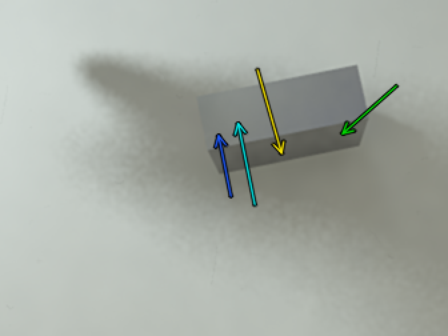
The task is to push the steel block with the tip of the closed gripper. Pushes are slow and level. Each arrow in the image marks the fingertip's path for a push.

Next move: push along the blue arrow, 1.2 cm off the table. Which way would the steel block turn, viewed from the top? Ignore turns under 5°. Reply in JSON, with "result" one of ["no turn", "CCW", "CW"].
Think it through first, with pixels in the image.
The push goes from (230, 196) to (218, 135).
In the image, it goes mostly up.
The center of mass is at (283, 123). Projected to the push's height, it's at (284, 128).
The push's line passes left of the center of mass.
Pushing up, left of the center of mass, turns it clockwise.
Answer: {"result": "CW"}
